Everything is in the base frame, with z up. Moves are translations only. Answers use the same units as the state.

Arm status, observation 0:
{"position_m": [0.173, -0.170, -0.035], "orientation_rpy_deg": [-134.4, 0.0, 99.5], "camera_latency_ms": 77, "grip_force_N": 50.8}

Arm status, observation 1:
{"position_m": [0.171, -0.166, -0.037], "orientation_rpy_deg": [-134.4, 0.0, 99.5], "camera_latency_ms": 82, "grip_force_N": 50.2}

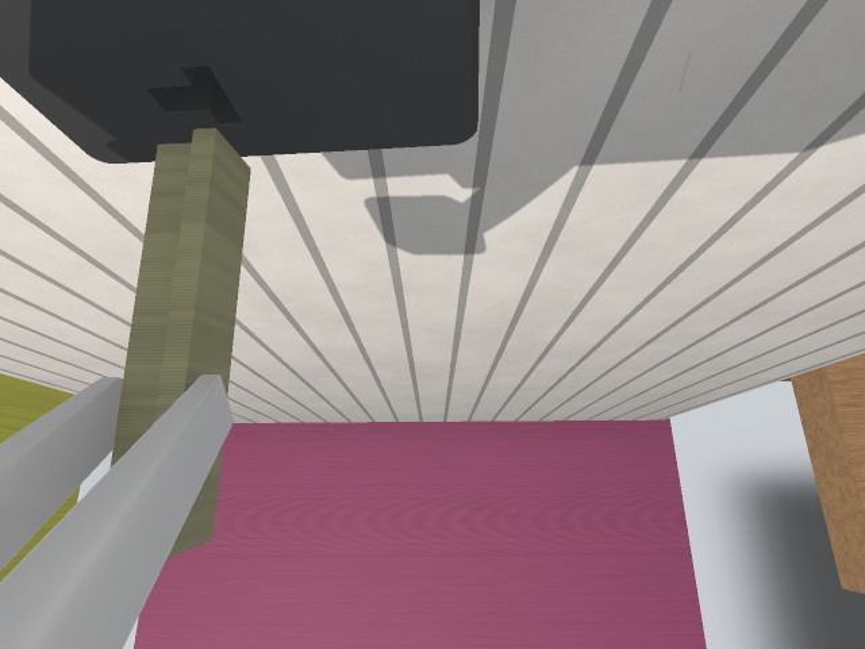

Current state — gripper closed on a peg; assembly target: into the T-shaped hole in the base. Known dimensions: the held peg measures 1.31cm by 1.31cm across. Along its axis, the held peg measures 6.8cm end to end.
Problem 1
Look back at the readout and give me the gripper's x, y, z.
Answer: [0.171, -0.166, -0.037]
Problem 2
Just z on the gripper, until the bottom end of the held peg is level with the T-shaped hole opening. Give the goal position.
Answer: [0.171, -0.166, -0.049]
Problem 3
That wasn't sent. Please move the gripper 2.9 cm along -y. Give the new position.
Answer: [0.171, -0.195, -0.037]
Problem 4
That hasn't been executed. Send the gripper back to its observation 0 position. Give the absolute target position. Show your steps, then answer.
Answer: Now at [0.171, -0.166, -0.037]
Move by [0.002, -0.004, 0.002]
x: 0.171 + 0.002 = 0.173
y: -0.166 - 0.004 = -0.170
z: -0.037 + 0.002 = -0.035
Final answer: [0.173, -0.170, -0.035]
